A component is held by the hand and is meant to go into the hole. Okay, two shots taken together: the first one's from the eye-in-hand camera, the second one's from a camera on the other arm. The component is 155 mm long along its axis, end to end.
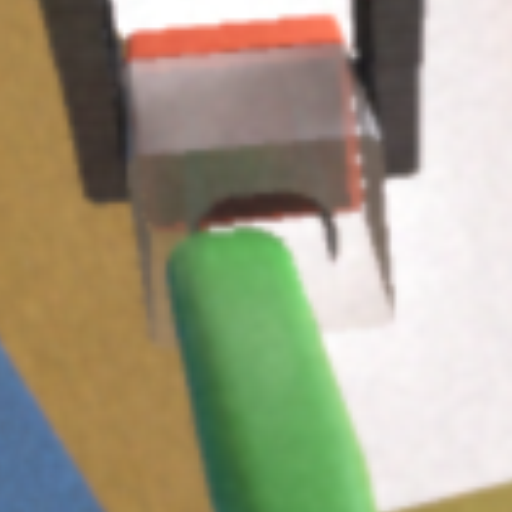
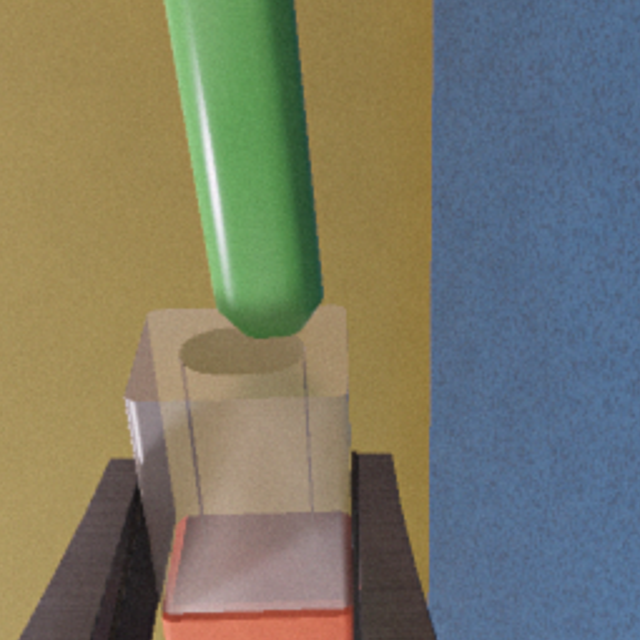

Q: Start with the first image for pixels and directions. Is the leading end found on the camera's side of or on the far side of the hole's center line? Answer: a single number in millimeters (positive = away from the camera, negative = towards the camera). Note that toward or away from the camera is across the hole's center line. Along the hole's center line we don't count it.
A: 0
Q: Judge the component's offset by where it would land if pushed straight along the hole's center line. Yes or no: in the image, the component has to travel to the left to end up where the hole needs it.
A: No
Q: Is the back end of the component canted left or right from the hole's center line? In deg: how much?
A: Right, 3°
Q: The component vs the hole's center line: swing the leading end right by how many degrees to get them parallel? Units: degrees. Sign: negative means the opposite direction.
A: 3
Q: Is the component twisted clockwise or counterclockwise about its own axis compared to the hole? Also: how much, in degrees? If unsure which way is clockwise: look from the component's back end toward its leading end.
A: 0°
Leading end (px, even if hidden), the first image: (226, 257)
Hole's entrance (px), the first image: (265, 244)
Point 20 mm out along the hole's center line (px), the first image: (276, 314)
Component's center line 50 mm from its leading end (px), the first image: (280, 451)
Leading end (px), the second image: (273, 326)
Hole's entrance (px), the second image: (242, 350)
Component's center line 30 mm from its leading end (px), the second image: (242, 97)
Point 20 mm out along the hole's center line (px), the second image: (229, 207)
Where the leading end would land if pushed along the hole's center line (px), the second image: (275, 350)
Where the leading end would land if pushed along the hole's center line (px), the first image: (225, 245)
